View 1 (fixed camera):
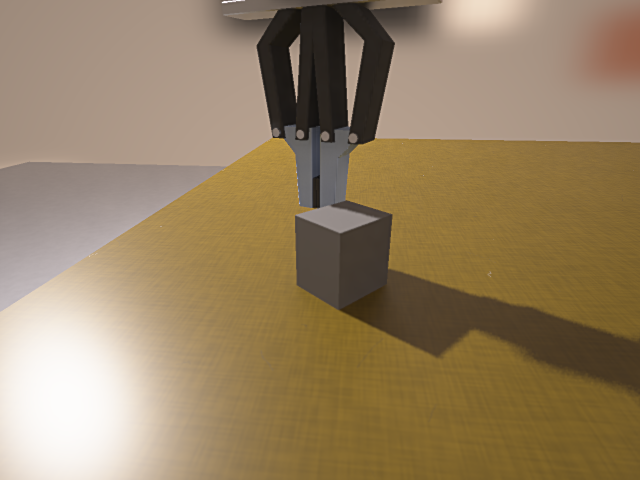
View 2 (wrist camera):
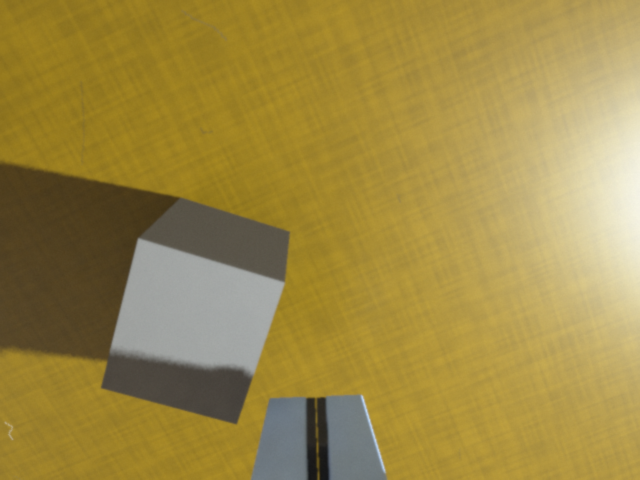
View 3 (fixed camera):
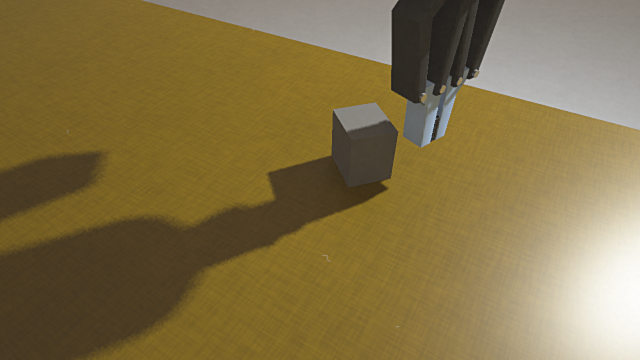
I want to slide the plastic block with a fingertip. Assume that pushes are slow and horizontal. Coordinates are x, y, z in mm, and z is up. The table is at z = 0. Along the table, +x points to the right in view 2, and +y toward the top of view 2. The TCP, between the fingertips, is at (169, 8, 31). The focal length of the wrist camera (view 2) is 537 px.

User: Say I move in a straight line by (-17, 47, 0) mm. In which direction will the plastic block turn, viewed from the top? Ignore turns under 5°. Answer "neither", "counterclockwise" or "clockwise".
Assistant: counterclockwise

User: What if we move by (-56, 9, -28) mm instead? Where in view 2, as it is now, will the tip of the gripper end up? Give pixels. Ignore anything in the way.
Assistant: (114, 337)

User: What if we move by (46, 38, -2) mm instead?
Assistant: (523, 268)

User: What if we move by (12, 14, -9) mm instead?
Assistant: (365, 353)

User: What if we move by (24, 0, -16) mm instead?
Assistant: (406, 386)

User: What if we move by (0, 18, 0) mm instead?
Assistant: (316, 355)

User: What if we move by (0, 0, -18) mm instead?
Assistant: (315, 383)
